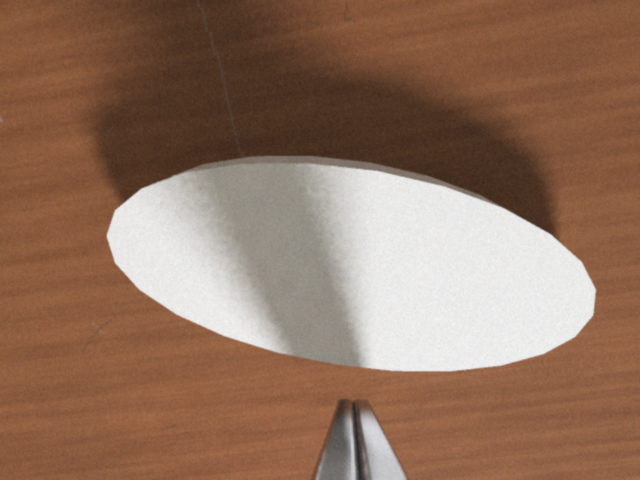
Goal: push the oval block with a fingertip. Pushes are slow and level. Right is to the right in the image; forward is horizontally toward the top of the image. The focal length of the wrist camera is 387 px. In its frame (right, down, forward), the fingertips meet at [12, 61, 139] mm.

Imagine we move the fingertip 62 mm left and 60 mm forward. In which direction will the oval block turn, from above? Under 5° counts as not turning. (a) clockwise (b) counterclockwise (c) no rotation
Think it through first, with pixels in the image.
The push goes from [352, 410] to [158, 253].
In the image, it goes mostly left.
The center of mass is at [353, 264].
The push's line passes below the center of mass.
Pushing left, below the center of mass, turns it clockwise.
Answer: a

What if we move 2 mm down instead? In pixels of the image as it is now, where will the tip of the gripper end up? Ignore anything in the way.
[352, 406]

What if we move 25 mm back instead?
[351, 465]

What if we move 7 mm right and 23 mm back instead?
[370, 460]
